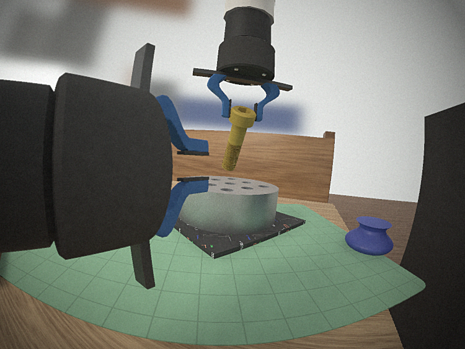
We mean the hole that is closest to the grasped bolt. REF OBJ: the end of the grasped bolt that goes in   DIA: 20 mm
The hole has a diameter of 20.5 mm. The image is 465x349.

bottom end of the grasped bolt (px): (228, 166)
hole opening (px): (227, 189)
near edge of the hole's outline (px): (227, 191)
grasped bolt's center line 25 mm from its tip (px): (232, 152)
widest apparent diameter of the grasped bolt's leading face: 13 px
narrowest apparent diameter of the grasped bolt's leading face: 8 px
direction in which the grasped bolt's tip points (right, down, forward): [-0.21, 0.77, 0.61]
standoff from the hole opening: 3.42 cm
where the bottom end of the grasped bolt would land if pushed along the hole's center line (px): (226, 190)
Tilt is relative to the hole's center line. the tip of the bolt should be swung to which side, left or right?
right
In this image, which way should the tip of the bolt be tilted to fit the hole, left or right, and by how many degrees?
Right, 9 degrees
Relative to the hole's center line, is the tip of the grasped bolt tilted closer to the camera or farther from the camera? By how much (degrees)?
33° farther
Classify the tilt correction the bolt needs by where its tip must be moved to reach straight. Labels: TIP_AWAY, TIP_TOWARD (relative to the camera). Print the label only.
TIP_TOWARD
